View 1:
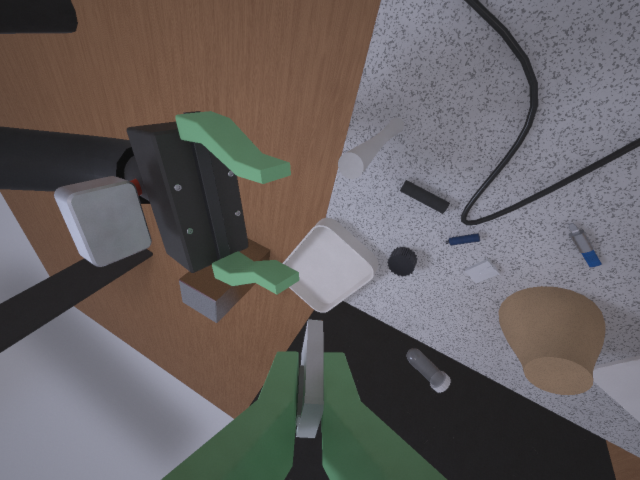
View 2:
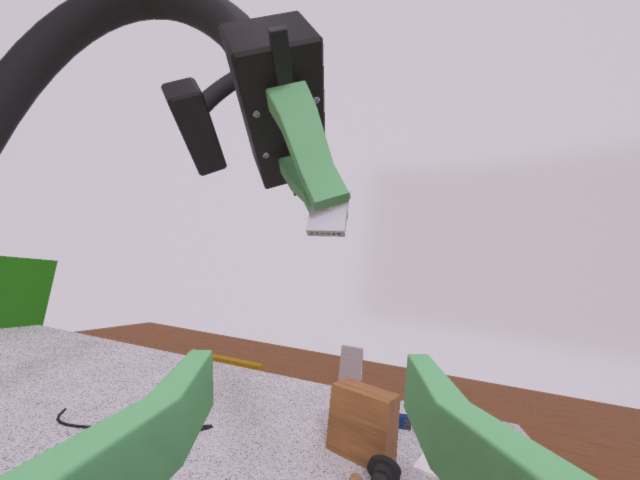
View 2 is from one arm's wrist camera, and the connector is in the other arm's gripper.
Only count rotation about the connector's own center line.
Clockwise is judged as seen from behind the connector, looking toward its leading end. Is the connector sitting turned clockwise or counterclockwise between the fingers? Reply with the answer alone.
Clockwise
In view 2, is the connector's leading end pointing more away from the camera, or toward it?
Toward
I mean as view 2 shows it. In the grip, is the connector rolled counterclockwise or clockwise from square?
Counterclockwise
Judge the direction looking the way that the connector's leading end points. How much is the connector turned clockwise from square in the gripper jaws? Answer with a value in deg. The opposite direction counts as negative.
+6
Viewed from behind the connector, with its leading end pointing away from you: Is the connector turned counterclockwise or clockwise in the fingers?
Clockwise
